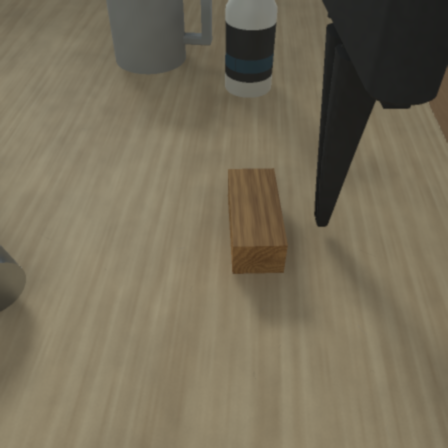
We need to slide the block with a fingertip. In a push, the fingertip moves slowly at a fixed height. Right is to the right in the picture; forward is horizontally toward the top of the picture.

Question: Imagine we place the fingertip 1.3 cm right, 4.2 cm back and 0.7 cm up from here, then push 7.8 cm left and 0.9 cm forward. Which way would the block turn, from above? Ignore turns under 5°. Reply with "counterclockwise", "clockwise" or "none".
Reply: clockwise
